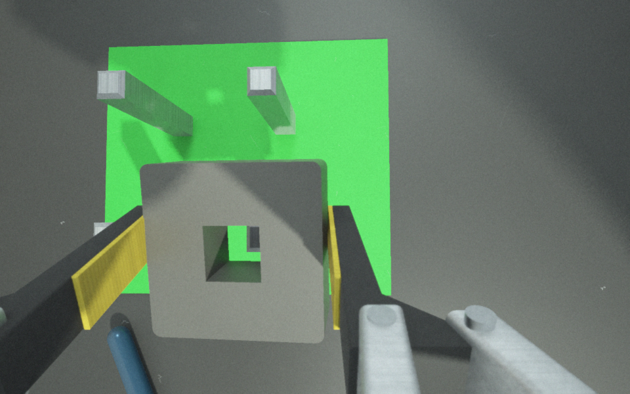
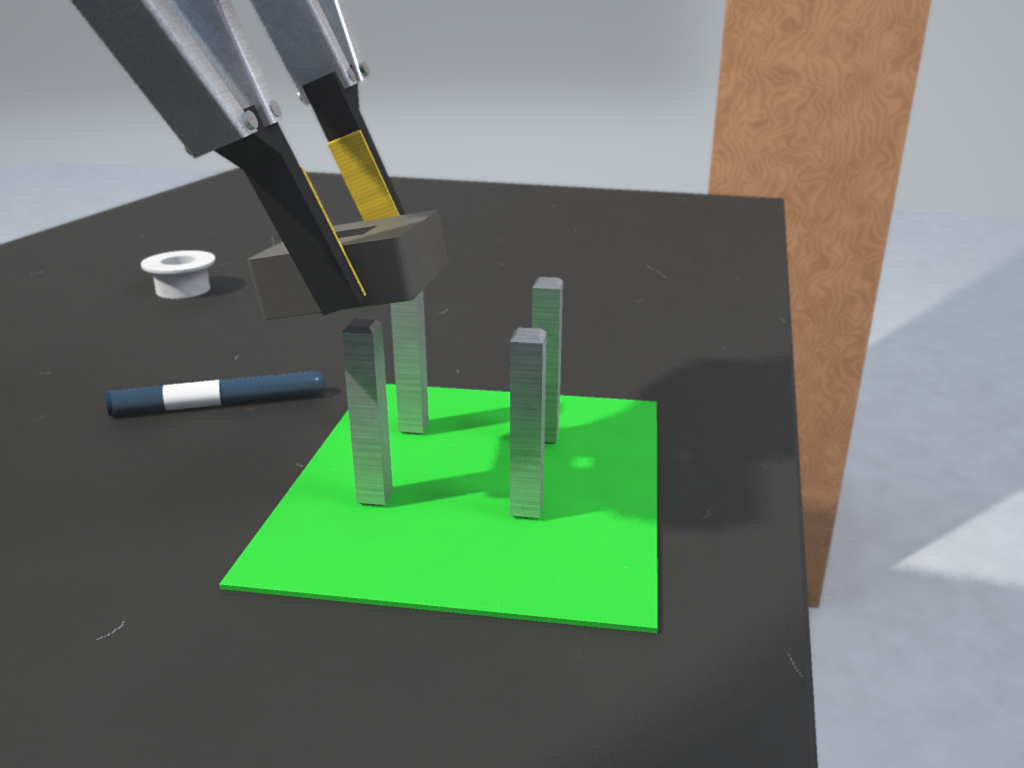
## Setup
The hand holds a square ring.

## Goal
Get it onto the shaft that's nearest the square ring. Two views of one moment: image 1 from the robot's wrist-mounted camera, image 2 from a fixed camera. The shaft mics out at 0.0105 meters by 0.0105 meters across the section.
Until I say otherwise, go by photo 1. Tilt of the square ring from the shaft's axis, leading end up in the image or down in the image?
up
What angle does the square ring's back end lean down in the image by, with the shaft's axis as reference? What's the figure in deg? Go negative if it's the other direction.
11
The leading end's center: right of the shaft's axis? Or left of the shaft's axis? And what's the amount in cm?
left, 0.05 cm
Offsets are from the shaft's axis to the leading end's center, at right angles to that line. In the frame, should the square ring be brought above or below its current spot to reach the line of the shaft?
Below
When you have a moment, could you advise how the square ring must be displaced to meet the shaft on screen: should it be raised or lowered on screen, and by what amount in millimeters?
Lowered, 0.7 mm
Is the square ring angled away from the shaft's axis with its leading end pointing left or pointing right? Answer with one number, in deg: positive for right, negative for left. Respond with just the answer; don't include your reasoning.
4
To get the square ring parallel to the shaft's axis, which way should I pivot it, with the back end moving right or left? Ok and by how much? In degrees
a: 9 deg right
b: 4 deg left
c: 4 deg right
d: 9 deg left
c
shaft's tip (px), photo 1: (260, 237)
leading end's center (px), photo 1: (251, 237)
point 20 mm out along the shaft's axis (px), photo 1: (246, 241)
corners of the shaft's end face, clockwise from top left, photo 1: (249, 226), (270, 226), (270, 247), (249, 247)
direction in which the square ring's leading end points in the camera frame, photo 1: [0.12, -0.14, 0.98]
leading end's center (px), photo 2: (361, 290)
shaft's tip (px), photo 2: (361, 322)
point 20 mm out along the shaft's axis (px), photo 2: (357, 264)
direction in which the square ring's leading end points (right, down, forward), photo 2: [0.17, 0.93, 0.33]
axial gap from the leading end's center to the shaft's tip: 1.11 cm
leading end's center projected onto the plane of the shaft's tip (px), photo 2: (364, 322)
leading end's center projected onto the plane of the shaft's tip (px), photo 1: (258, 235)
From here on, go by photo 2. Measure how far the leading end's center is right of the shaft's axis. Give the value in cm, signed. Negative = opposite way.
0.08
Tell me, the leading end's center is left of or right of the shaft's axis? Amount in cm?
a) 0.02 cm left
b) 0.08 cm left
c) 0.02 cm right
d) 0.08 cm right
d
